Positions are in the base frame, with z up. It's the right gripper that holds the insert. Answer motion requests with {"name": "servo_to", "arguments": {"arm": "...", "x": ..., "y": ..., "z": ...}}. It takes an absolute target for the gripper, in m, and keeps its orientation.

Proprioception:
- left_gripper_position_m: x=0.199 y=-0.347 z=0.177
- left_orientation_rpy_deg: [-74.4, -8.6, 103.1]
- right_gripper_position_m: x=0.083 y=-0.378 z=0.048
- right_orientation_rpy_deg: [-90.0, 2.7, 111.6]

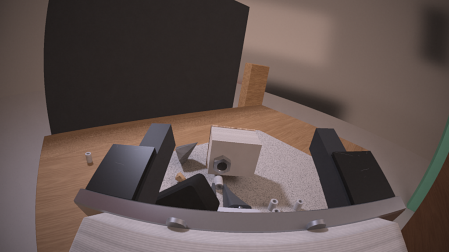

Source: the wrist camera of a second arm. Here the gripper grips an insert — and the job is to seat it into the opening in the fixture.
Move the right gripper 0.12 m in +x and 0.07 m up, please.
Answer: {"name": "servo_to", "arguments": {"arm": "right", "x": 0.203, "y": -0.378, "z": 0.118}}
